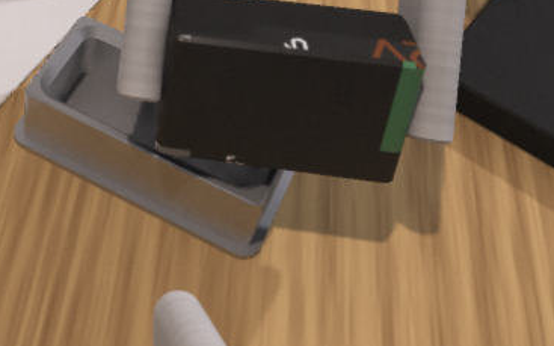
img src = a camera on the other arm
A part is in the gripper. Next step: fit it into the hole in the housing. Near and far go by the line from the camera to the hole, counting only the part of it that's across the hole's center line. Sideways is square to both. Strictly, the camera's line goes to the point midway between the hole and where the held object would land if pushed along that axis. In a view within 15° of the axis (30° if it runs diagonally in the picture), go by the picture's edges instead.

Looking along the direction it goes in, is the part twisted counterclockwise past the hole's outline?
Yes.
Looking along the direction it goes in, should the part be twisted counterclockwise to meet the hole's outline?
No.
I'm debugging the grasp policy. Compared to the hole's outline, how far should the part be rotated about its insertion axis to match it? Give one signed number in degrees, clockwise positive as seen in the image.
23°
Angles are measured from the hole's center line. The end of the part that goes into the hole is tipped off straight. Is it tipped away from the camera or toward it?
toward
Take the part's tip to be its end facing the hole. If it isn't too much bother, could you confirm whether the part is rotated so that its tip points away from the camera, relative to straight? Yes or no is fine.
No
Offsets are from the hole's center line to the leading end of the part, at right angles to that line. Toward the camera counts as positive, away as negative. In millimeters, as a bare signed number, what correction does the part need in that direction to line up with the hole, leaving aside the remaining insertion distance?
-5
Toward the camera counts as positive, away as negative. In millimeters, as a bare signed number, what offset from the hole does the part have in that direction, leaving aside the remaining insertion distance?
5
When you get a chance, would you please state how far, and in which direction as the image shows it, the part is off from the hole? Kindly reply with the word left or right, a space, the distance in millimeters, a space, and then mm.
right 22 mm
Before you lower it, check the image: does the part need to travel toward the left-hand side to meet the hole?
Yes
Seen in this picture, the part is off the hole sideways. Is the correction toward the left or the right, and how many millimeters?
Toward the left, 22 mm
